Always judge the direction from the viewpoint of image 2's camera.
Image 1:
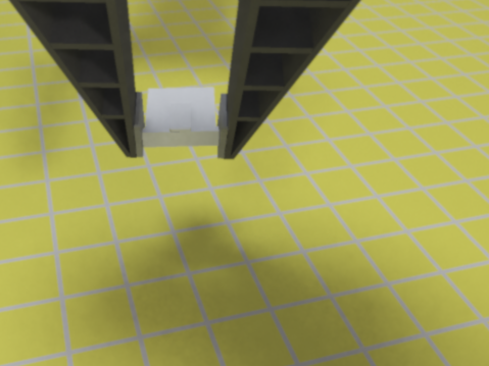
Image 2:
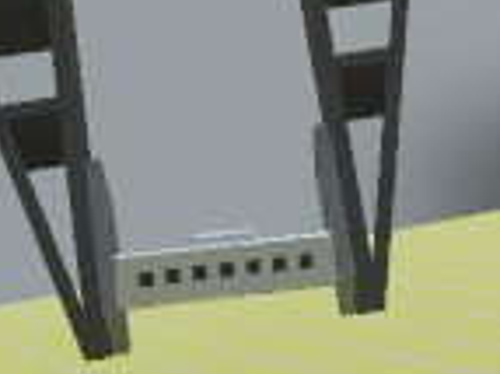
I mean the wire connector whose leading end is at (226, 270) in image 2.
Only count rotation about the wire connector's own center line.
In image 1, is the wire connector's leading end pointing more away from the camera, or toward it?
away

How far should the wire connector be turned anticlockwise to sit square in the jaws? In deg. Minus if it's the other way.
+3

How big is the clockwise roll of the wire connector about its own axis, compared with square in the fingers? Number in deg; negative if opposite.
+3
